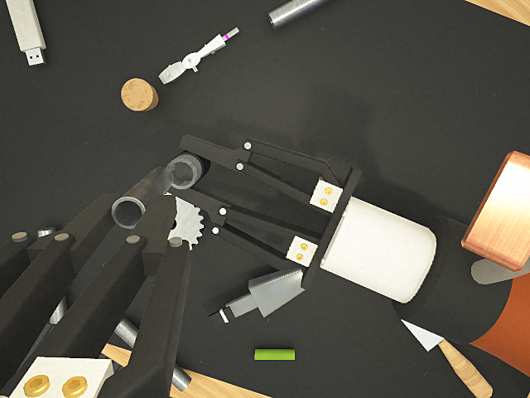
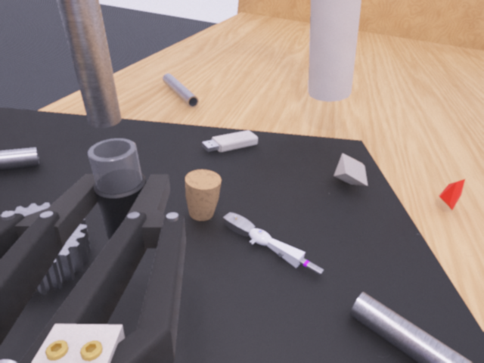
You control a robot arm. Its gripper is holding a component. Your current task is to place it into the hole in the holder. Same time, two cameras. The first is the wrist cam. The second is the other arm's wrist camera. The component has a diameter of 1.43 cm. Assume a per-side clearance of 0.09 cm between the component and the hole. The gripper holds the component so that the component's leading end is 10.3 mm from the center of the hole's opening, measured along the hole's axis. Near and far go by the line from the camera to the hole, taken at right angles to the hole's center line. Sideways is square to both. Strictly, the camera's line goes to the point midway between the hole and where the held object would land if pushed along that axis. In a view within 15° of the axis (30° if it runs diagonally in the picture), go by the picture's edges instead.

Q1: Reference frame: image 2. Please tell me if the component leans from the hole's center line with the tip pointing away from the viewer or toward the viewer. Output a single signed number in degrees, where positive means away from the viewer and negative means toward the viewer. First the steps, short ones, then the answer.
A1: Tip at (105, 119)
30 mm back along its center line: (90, 53)
If it were straight, that would be at (89, 51)
The difference has a component of 1.9 px toward the viewer
At about 0.63 px/mm, that's 1.9 / 0.63 = 3.0 mm
Its back end leans asin(3.0 / 30) = 6° that way, so its tip points away from the viewer
=> 6
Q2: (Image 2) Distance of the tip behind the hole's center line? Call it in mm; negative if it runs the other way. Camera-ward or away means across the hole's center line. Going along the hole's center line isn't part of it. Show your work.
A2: Image 2: tip at (105, 119), hole at (112, 148)
Image 1: tip at (162, 177), hole at (180, 174)
Let g be the gap along the axis, d the offset away from image 2's camera, and s the offset to the right in image 2
s ≈ -0.1 mm
In image 2 it looks 13.4 mm out along the axis: 0.89 g + 0.46 d = 13.4
In image 1 it looks 10.2 mm out along the axis: 0.29 g + 0.77 d - 0.56 s = 10.2
Solving: g = 10.2 mm, d = 9.3 mm
=> 9.3
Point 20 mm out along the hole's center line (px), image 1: (173, 180)
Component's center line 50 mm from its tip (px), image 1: (145, 195)
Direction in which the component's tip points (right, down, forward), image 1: [-0.08, -0.23, 0.97]
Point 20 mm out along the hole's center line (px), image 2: (102, 106)
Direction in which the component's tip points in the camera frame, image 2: [-0.05, 0.77, 0.63]
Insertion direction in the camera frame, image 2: [0.00, 0.83, 0.56]
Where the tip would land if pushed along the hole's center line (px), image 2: (109, 139)
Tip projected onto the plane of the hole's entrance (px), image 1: (166, 174)
